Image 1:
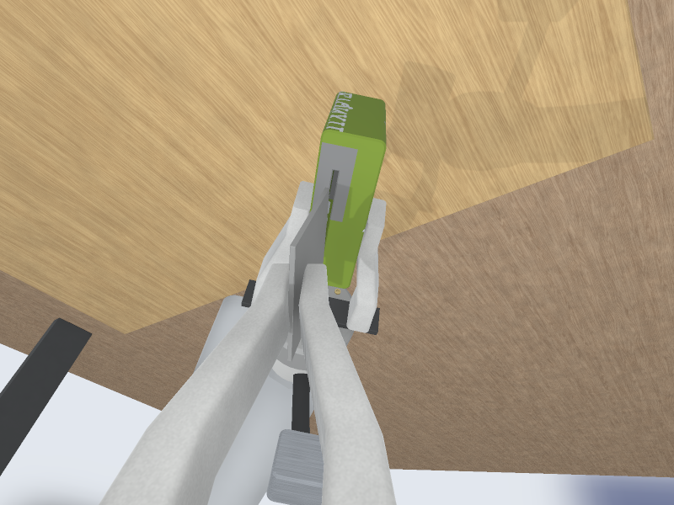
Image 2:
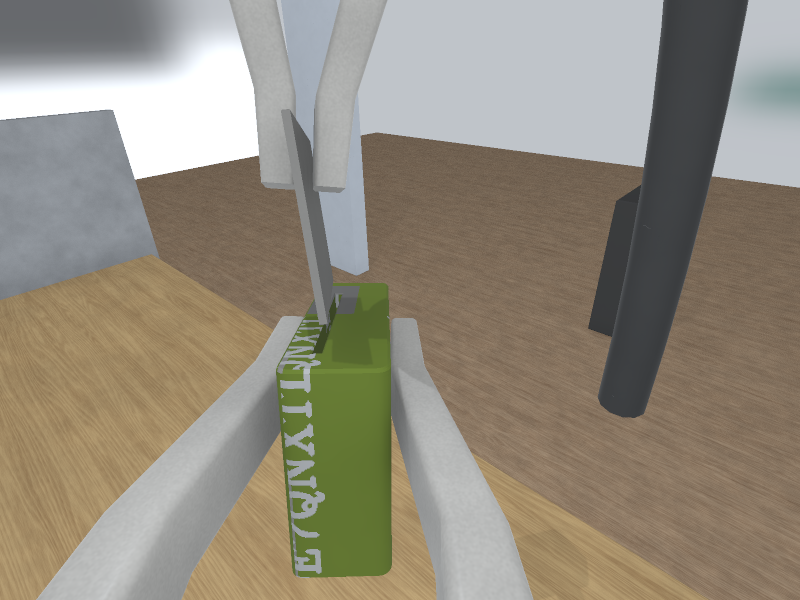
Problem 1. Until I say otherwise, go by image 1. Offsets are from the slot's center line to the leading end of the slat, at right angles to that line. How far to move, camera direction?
5.2 mm toward the camera.
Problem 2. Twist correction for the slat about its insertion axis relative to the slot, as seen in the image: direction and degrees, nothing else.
clockwise 5°
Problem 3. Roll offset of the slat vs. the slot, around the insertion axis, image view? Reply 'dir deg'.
ccw 5
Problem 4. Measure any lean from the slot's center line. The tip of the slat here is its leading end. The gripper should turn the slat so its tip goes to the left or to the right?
So the tip goes to the left.
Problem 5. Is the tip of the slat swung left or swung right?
It's swung right.
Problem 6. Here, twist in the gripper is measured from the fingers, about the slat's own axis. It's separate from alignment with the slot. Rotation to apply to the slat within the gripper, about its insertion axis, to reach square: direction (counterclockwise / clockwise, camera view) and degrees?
counterclockwise, 5°
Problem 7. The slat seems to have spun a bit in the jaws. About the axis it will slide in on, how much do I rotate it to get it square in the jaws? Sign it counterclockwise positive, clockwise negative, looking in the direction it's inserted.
5°
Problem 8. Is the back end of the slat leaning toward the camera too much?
Yes
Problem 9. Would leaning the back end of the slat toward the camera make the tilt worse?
Yes
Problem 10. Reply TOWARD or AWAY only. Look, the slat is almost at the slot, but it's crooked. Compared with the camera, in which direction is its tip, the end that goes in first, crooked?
AWAY
